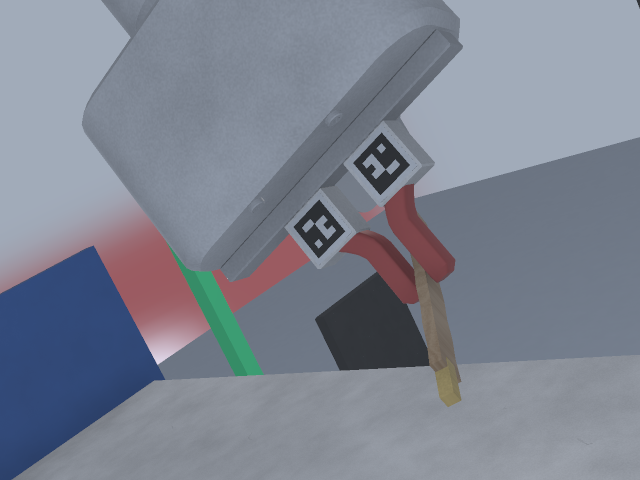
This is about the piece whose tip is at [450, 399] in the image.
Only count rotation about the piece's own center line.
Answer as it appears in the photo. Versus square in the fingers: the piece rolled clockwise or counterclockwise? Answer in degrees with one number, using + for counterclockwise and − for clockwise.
-15.7
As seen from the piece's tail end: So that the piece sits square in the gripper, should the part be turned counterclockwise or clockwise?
clockwise
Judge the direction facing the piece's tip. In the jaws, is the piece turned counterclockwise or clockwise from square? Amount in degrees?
15.7 degrees clockwise
